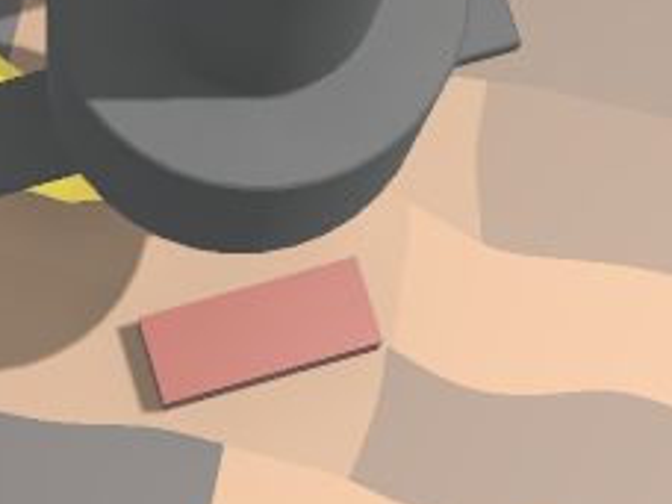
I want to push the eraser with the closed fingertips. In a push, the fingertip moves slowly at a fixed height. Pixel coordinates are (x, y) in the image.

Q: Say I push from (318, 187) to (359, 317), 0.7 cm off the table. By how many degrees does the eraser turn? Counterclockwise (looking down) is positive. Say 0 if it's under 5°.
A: -27
